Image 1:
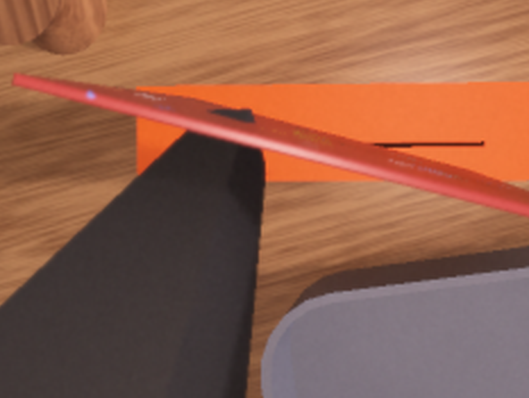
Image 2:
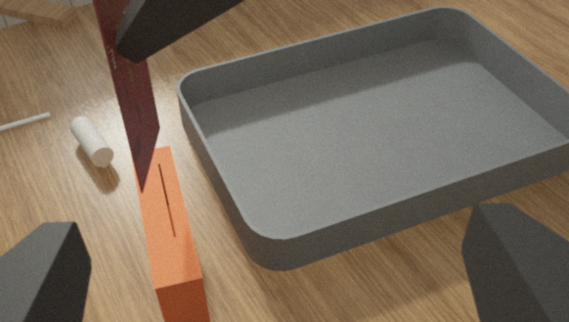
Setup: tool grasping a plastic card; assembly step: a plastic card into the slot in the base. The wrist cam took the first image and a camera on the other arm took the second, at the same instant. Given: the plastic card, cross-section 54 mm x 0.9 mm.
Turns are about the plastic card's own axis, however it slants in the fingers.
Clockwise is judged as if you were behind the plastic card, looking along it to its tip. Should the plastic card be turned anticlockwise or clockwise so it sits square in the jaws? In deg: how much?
17 degrees anticlockwise

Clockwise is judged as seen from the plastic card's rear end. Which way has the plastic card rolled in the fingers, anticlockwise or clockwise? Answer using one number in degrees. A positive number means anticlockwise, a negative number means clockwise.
-17
